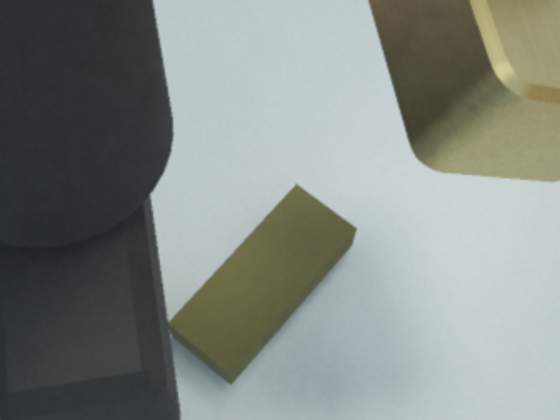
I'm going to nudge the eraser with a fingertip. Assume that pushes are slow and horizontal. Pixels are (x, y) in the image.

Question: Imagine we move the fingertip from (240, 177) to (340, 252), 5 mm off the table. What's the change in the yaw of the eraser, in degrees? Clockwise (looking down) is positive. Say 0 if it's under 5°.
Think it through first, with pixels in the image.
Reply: In the image, it goes mostly right.
The center of mass is at (264, 282).
The push's line passes above the center of mass.
Pushing right, above the center of mass, turns it clockwise.
Answer: 55
